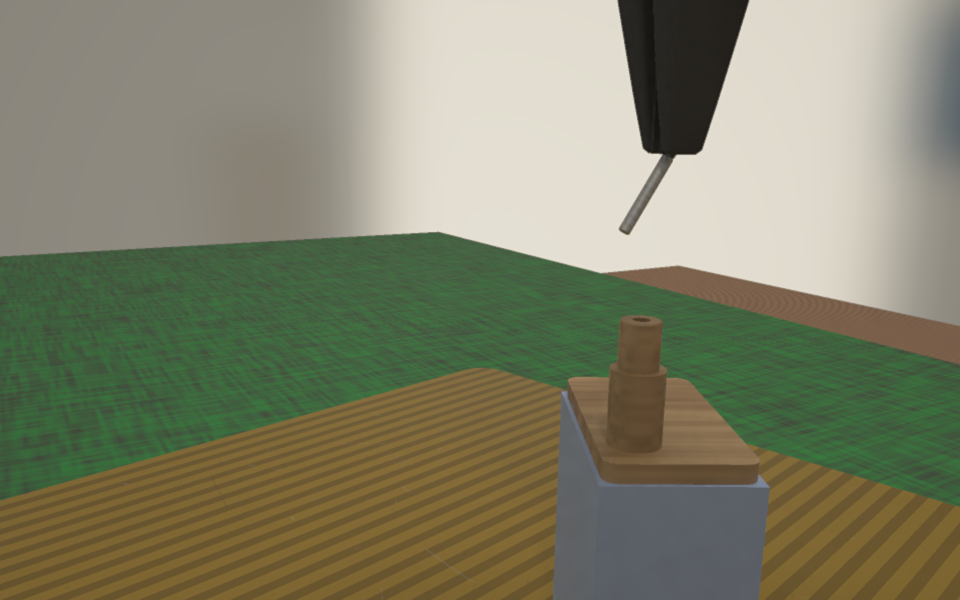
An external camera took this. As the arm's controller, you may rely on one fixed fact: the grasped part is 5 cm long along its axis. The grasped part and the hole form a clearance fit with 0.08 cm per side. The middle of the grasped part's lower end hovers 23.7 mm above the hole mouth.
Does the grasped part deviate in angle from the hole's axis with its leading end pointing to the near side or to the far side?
near side
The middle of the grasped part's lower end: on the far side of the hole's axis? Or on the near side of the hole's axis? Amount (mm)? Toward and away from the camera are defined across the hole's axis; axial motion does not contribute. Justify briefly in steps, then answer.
Leading end at (623, 232), hole at (641, 319)
Gap along the axis ≈ 23.7 mm
Pushed straight in, it lands at (618, 322)
Its miss has a component of 3.8 px to the near side
Scale that way ≈ 0.86 px/mm
Offset = 3.8 / 0.86 = 4.4 mm
Answer: 4.4 mm to the near side
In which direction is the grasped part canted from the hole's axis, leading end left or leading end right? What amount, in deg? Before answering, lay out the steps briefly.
Leading end at (623, 232)
20 mm back along its center line: (663, 165)
If it were straight, that would be at (627, 153)
The difference has a component of 36.1 px right
At about 4.0 px/mm, that's 36.1 / 4.0 = 9.0 mm
Its top leans asin(9.0 / 20) = 27° that way, so its leading end points left
Answer: 27° left
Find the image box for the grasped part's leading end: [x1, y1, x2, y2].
[617, 229, 628, 235]
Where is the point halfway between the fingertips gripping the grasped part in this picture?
(671, 154)
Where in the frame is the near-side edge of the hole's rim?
(641, 321)
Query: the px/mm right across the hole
3.8
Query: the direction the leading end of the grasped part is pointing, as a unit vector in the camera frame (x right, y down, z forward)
[-0.51, 0.86, 0.00]
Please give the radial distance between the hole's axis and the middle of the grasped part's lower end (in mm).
7.4
